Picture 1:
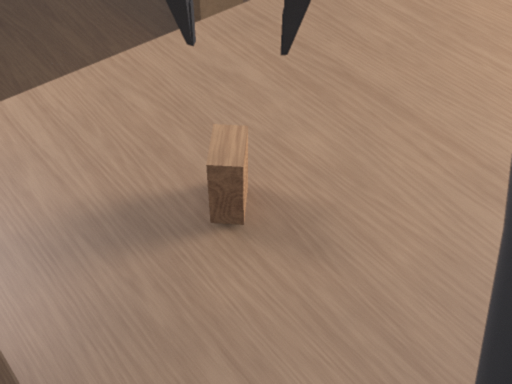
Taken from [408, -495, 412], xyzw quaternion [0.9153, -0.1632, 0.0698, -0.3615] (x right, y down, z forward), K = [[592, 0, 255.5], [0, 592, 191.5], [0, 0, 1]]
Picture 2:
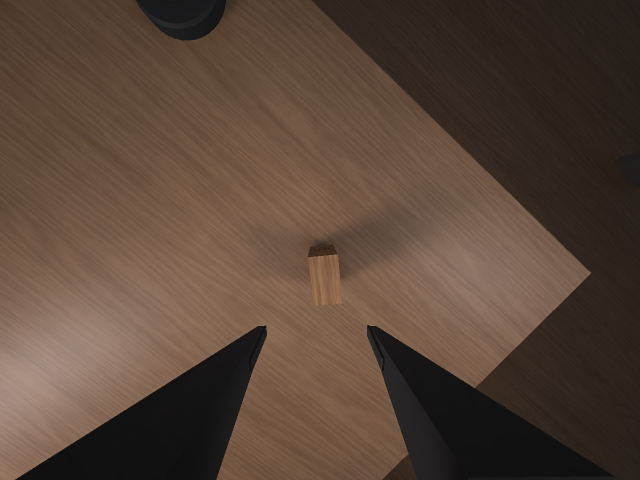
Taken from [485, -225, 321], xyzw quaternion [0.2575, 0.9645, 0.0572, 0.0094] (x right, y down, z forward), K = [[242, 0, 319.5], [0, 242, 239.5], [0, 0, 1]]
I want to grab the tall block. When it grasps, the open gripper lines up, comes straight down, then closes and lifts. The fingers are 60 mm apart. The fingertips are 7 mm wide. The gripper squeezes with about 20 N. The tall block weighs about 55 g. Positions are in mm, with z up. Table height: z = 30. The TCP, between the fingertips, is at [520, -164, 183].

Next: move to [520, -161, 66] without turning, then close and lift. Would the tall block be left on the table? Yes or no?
No
